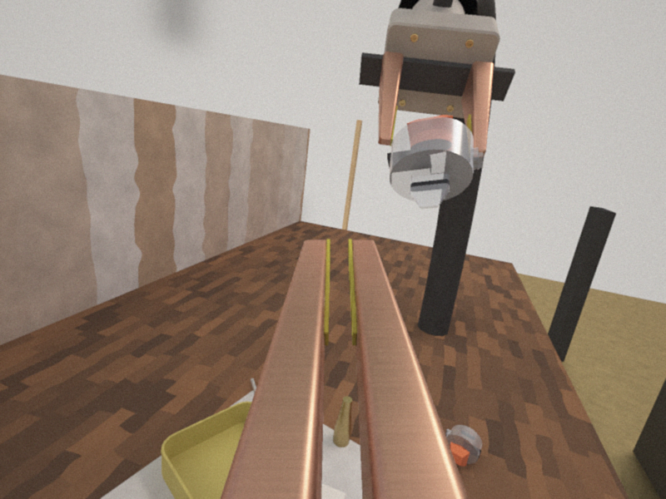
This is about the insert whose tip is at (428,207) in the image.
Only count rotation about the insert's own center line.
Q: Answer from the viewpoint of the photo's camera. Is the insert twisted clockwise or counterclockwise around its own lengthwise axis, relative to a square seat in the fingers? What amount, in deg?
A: 19° counterclockwise

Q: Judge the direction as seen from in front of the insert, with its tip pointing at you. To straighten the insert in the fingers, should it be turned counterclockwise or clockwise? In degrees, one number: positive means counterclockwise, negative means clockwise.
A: -19

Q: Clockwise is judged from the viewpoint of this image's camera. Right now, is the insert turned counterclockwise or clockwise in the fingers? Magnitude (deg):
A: 19° counterclockwise

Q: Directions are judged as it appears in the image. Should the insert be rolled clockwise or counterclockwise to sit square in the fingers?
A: Clockwise
